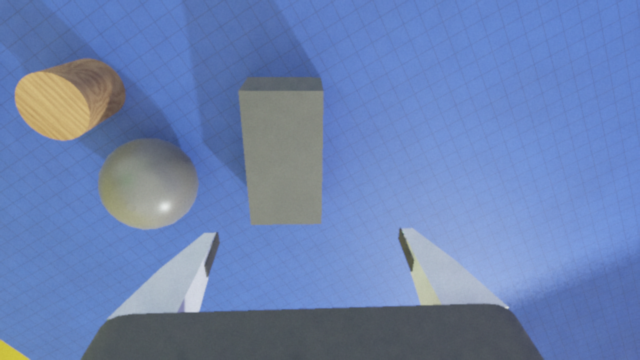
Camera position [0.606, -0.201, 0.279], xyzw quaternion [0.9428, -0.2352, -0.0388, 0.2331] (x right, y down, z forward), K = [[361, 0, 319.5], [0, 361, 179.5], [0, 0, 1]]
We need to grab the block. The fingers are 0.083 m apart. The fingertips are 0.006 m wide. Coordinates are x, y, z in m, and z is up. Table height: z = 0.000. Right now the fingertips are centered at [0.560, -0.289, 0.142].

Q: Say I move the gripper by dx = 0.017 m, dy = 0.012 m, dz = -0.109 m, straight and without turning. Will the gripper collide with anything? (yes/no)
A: yes

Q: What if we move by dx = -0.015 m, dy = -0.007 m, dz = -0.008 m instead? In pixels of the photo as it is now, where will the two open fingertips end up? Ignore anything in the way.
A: [206, 249] and [373, 245]

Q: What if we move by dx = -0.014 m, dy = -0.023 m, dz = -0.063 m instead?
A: [242, 212] and [369, 210]

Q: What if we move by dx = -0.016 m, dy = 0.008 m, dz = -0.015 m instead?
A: [189, 219] and [356, 215]

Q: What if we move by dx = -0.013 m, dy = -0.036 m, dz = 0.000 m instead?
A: [237, 298] and [400, 293]
